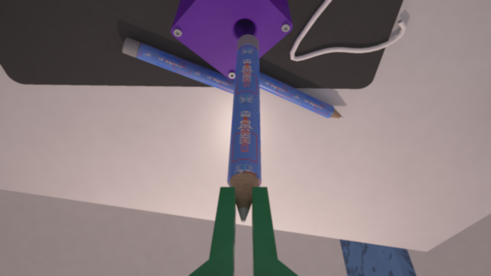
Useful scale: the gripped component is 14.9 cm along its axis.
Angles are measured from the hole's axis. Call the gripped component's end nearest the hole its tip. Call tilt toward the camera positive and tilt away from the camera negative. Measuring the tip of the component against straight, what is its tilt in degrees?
-2°
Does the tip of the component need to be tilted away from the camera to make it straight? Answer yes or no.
no
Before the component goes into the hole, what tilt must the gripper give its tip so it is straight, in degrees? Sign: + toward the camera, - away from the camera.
+2°
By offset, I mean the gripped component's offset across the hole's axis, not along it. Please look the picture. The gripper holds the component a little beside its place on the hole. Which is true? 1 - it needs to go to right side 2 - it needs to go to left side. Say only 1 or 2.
2
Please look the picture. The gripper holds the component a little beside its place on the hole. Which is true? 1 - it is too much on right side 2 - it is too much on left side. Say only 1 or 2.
1
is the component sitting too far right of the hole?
yes
